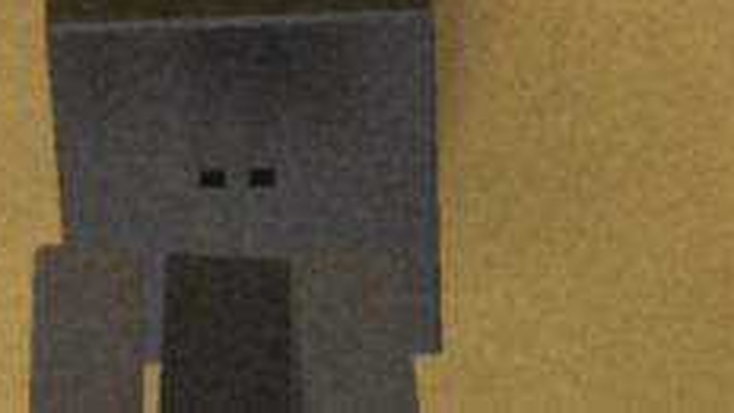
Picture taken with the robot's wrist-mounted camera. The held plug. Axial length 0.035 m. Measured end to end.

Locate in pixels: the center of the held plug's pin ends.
(228, 196)
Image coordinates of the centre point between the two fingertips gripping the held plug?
(212, 322)
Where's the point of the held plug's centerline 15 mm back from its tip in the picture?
(224, 371)
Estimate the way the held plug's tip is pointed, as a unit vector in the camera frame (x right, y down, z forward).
[0.08, -0.37, 0.93]
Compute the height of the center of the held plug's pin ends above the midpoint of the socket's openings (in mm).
1 mm
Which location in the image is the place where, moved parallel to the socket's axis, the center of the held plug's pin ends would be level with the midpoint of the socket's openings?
(228, 180)
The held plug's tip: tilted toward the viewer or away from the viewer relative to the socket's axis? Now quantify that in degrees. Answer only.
Away, 3°
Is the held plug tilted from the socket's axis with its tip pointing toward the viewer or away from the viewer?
Away
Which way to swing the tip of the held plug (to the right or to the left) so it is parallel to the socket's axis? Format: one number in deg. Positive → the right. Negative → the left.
-2
